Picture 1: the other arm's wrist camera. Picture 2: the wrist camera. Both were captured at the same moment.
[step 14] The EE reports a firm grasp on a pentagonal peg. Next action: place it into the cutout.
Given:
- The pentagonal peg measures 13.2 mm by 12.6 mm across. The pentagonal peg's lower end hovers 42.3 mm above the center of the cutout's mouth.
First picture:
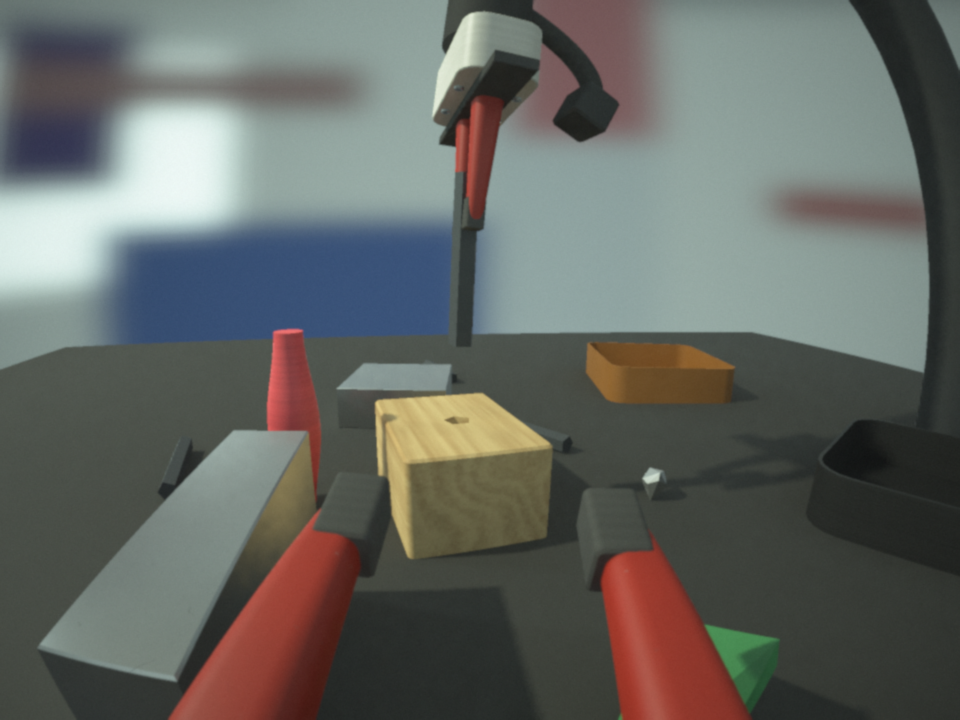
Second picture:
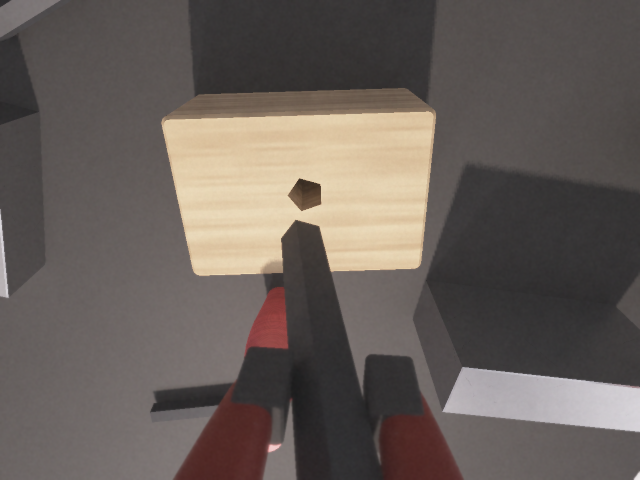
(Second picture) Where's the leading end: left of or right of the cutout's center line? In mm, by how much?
0 mm

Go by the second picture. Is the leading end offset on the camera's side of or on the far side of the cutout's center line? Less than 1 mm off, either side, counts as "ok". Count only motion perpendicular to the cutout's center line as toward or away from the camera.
camera's side

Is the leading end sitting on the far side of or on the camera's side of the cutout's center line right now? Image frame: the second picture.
camera's side

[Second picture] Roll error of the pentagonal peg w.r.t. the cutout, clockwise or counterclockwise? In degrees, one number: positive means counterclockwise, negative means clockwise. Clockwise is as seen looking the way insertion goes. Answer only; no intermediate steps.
-3

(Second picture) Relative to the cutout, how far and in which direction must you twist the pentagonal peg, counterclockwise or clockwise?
Twist it 3° counterclockwise.
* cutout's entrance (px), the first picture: [457, 420]
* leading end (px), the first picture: [461, 344]
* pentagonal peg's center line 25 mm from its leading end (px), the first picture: [462, 298]
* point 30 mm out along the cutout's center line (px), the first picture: [457, 367]
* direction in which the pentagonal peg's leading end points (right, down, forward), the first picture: [-0.05, 0.96, 0.28]
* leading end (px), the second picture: [302, 237]
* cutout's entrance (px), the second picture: [306, 194]
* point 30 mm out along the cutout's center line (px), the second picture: [304, 226]
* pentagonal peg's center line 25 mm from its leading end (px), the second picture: [308, 278]
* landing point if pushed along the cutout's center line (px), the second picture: [305, 190]
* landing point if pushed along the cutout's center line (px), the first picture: [460, 419]
